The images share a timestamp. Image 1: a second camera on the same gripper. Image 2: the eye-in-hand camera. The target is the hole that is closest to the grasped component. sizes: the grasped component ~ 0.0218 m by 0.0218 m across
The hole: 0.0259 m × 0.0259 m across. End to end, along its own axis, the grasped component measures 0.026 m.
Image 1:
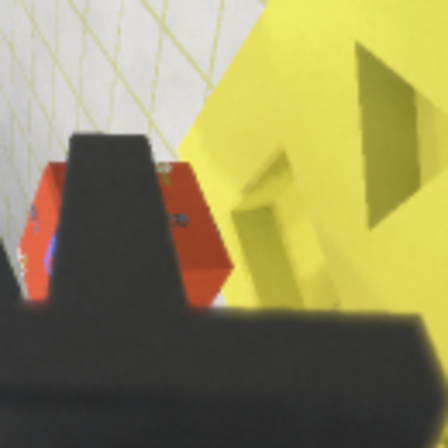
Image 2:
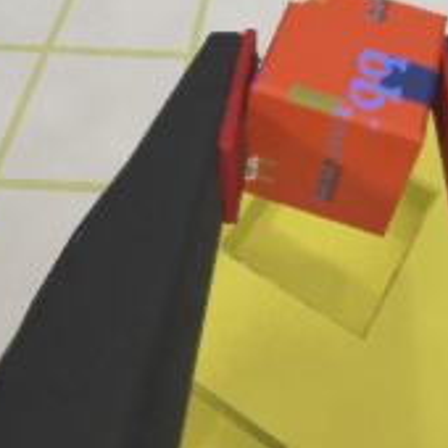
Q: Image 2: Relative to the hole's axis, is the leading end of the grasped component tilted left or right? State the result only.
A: left
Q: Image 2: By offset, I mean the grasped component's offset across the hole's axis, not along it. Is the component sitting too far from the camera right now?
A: Yes
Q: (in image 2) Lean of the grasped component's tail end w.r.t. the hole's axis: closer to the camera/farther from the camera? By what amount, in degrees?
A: farther, 1.1°
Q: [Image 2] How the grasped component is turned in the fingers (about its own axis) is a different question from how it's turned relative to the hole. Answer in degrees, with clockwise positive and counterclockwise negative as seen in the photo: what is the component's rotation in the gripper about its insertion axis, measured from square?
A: +14.2°
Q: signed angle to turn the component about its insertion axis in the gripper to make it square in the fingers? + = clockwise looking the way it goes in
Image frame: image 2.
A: -14.2°
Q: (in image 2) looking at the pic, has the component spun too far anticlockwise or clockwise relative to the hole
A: anticlockwise
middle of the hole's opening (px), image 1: [275, 252]
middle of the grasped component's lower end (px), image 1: [191, 255]
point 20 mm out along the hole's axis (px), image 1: [164, 272]
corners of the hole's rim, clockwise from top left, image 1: [281, 147], [337, 300], [270, 348], [226, 213]
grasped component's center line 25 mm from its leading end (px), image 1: [47, 261]
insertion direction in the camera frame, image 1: [0.94, -0.14, 0.30]
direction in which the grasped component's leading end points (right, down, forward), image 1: [0.93, -0.02, 0.37]
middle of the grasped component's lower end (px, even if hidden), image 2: [328, 152]
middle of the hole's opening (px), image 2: [330, 216]
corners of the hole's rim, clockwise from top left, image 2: [305, 123], [435, 190], [361, 333], [218, 243]
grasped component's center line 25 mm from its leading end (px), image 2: [357, 48]
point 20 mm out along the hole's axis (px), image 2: [332, 151]
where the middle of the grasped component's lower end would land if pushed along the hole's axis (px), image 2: [327, 196]
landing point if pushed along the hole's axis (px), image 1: [265, 242]
